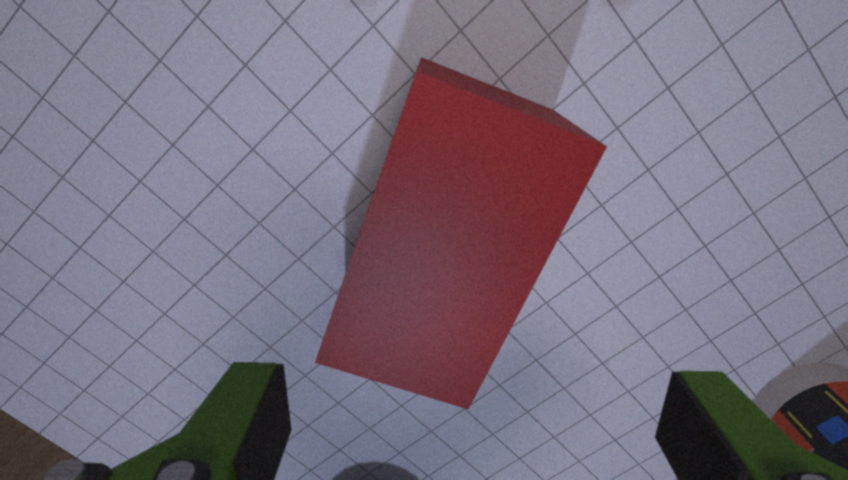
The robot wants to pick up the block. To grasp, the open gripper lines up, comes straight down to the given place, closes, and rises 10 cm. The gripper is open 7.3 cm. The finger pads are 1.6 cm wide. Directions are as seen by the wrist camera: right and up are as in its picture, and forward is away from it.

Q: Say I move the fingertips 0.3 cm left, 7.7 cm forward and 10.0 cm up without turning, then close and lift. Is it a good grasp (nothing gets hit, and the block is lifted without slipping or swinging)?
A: No

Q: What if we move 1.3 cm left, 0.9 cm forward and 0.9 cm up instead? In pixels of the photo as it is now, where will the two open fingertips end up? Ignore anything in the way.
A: (239, 339) and (581, 346)

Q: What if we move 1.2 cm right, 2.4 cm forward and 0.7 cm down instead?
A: (364, 393) and (665, 399)

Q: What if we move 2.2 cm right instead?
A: (398, 397) and (772, 404)

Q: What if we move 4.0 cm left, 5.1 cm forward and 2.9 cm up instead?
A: (201, 246) and (445, 250)

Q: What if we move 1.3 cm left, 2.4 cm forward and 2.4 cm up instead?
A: (261, 268) and (559, 274)

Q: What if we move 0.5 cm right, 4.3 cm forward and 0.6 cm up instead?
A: (347, 328) and (605, 333)

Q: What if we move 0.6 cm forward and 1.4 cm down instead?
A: (296, 455) and (647, 462)
